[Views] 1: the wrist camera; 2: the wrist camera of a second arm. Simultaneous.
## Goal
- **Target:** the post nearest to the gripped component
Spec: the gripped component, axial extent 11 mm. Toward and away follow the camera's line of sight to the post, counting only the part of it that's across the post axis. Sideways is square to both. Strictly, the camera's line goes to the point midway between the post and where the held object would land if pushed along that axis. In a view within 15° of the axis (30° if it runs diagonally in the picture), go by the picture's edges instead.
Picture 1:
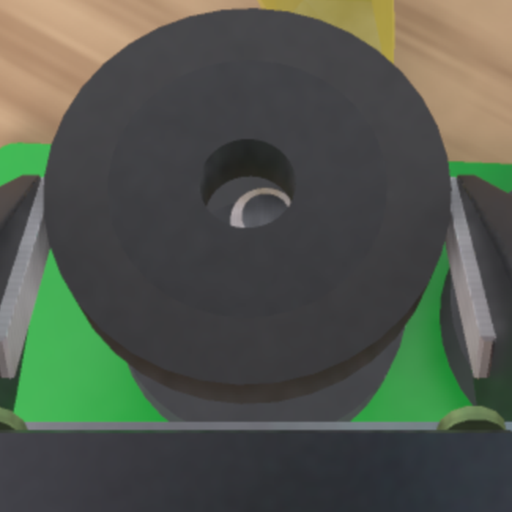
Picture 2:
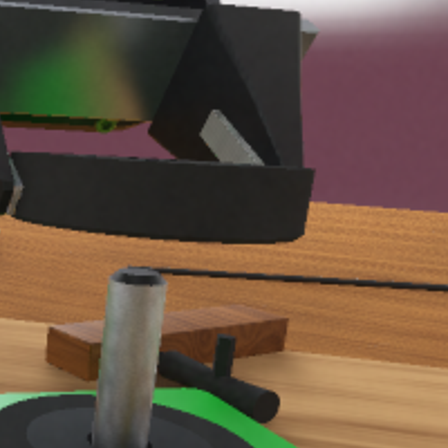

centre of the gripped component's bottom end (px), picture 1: (249, 217)
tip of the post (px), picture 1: (265, 215)
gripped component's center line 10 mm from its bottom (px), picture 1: (247, 184)
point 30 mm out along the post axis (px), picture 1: (273, 99)
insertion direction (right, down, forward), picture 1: [-0.03, 0.40, 0.92]
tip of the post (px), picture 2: (138, 271)
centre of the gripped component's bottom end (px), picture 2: (145, 224)
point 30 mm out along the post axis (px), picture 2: (160, 80)
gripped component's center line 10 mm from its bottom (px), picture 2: (153, 162)
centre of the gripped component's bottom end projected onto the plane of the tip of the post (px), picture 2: (140, 267)
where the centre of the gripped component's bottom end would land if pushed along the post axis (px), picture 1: (248, 239)
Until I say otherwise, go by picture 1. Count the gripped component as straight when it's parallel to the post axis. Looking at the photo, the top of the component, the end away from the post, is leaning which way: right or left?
left
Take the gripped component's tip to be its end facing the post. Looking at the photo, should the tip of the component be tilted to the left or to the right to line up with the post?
To the left.
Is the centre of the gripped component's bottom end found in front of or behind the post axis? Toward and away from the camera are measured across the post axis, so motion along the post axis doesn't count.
in front
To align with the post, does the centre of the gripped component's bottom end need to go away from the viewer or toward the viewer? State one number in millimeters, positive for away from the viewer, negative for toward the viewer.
4
